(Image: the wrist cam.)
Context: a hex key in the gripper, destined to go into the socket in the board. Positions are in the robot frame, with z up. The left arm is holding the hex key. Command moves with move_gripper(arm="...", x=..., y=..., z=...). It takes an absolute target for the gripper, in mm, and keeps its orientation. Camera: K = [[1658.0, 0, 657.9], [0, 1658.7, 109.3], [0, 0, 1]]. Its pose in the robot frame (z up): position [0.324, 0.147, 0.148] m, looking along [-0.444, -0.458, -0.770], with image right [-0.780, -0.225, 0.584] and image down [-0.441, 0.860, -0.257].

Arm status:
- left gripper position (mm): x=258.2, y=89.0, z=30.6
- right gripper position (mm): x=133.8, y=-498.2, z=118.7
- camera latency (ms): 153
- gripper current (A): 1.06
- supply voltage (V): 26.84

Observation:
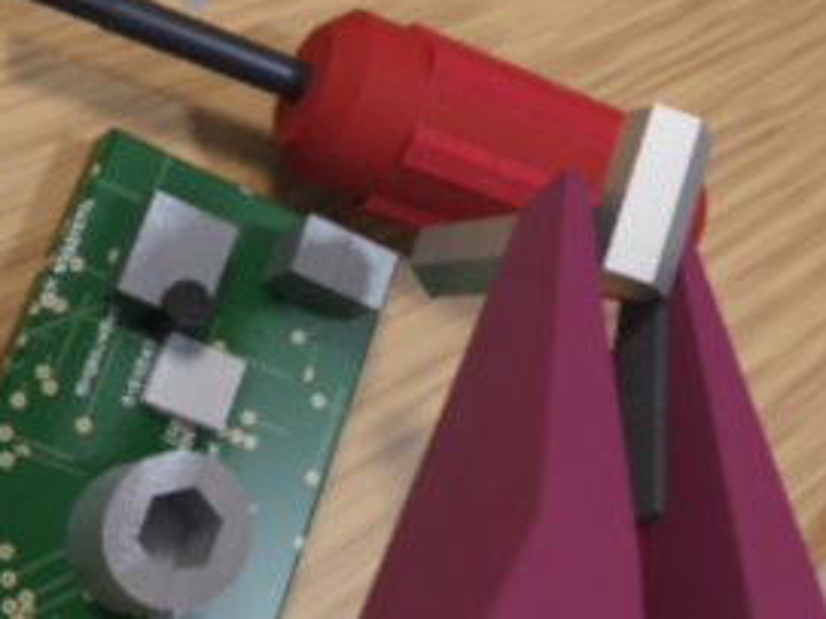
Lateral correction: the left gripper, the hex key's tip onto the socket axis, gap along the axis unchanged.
move_gripper(arm="left", x=271.1, y=120.2, z=30.6)
